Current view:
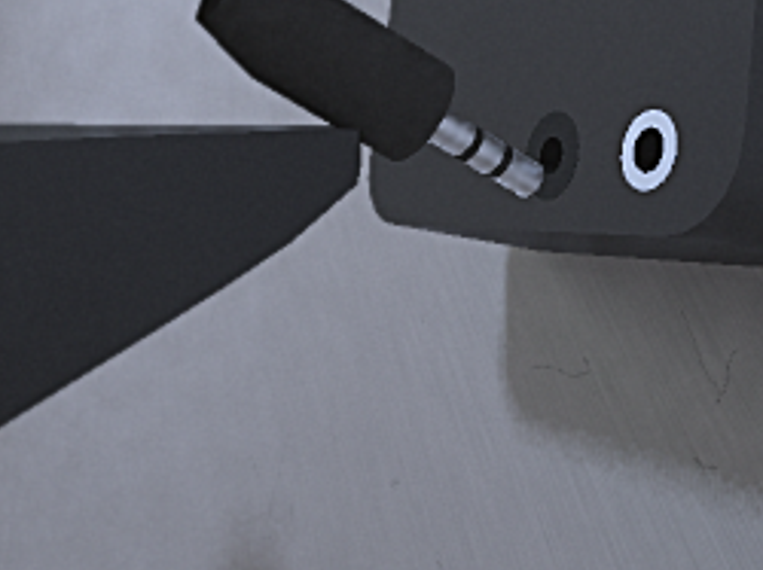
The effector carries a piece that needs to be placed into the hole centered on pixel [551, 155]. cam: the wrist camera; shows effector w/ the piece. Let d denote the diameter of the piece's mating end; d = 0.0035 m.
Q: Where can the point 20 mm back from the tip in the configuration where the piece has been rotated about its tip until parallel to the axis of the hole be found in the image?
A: (343, 144)
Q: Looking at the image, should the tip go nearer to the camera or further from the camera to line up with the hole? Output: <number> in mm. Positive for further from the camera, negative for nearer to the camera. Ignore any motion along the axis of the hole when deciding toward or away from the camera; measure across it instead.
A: 7.9
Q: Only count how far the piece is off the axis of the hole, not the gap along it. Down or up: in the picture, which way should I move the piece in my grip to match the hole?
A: up
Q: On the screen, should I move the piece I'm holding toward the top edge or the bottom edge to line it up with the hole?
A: top
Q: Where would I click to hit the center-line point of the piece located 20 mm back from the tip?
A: (366, 80)
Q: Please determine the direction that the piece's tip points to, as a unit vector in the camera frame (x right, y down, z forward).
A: [0.83, 0.49, 0.25]
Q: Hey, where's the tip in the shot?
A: (534, 182)
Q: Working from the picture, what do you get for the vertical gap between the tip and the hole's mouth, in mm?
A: 6.4
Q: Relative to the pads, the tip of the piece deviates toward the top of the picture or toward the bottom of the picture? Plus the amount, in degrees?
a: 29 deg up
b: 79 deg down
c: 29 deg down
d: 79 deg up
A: c
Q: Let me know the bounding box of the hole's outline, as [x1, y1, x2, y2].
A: [539, 136, 562, 174]
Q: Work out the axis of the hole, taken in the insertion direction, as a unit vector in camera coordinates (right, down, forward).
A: [0.94, 0.20, 0.28]
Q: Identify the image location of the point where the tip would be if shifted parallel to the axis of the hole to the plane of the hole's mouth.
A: (592, 194)
